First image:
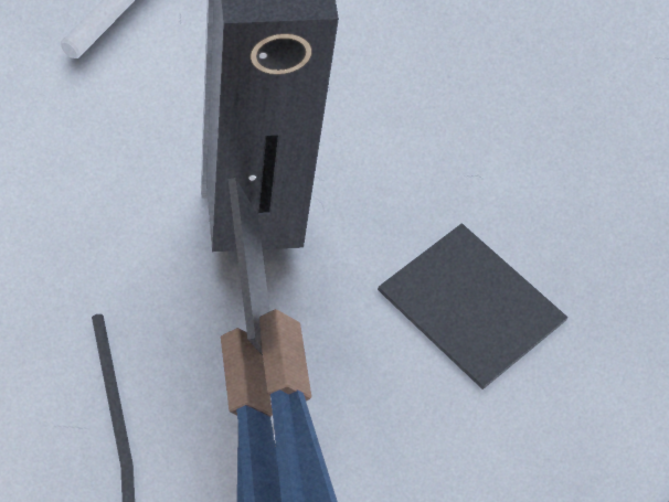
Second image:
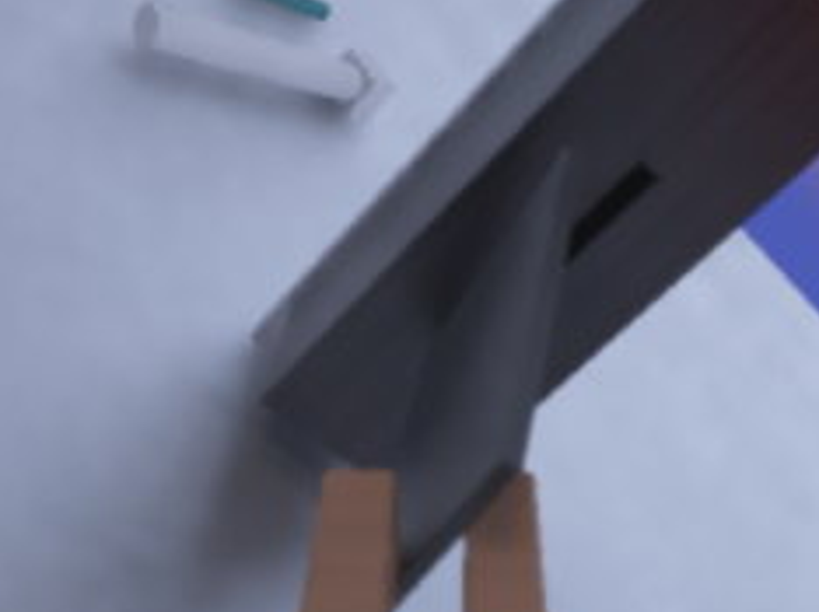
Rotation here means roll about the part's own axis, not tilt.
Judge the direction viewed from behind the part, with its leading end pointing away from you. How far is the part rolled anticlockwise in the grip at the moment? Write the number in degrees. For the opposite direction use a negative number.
-25
